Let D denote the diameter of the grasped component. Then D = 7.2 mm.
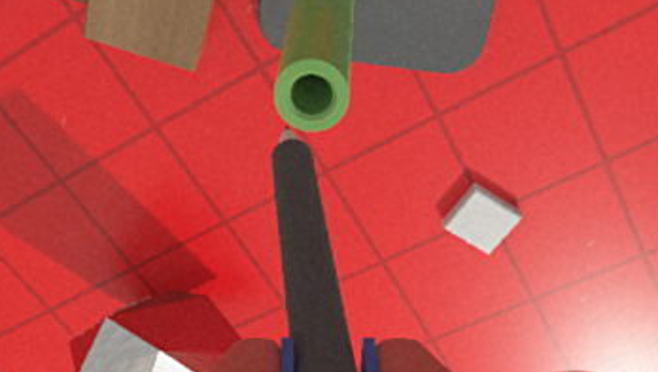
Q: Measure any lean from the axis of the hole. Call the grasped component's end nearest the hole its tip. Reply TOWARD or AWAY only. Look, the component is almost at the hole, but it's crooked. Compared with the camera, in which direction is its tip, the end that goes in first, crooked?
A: AWAY

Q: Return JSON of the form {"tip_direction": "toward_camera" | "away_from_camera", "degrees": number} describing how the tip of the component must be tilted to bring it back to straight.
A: {"tip_direction": "toward_camera", "degrees": 6.9}

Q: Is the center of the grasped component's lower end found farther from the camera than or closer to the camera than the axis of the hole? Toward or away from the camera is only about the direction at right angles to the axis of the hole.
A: Farther

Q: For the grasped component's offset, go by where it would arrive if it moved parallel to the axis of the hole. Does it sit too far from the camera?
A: Yes.
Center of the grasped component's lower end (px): (287, 127)
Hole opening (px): (311, 96)
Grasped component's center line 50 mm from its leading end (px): (306, 252)
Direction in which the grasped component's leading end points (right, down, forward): [-0.07, -0.57, 0.82]
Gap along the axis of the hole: 7 mm
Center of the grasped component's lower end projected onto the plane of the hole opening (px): (289, 111)
